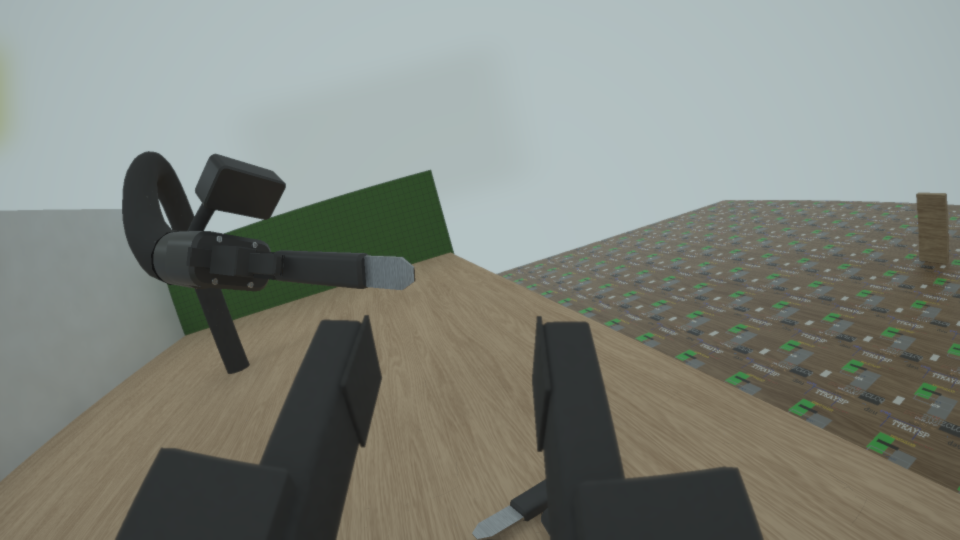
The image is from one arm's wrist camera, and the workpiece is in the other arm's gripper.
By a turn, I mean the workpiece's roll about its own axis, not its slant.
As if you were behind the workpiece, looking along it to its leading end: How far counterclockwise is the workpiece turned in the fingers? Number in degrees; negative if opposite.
-15
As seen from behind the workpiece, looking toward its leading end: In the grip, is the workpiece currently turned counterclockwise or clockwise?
Clockwise
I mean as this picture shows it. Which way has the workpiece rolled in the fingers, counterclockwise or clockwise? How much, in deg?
Counterclockwise, 15°
